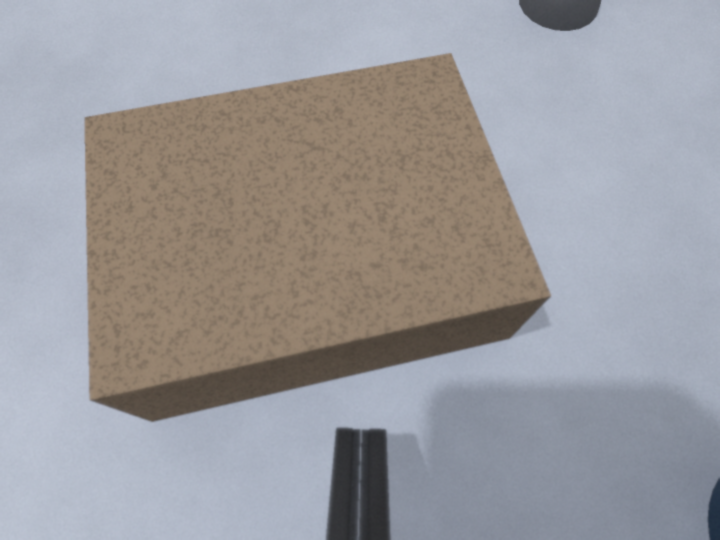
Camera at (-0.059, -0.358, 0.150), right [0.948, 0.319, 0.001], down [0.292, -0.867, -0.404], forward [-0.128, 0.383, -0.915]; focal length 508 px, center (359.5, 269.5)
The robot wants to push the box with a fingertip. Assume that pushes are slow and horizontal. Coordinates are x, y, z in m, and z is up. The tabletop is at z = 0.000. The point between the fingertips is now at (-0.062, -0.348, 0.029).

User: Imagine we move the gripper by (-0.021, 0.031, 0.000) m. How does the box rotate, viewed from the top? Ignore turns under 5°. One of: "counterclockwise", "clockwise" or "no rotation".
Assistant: no rotation

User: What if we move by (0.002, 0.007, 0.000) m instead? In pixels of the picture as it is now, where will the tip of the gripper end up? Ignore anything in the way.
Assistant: (379, 417)

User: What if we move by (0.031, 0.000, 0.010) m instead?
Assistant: (507, 492)
